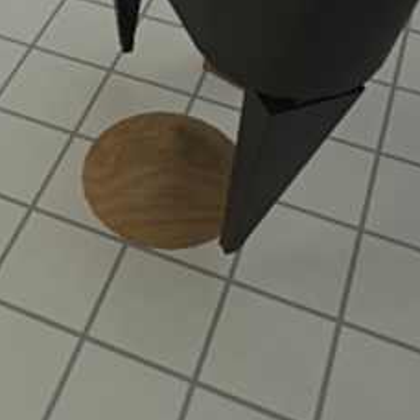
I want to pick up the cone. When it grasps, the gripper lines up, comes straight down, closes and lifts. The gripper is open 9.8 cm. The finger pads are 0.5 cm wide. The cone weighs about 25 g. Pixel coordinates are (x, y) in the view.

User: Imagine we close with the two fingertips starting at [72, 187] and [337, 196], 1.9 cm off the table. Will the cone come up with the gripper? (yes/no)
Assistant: no
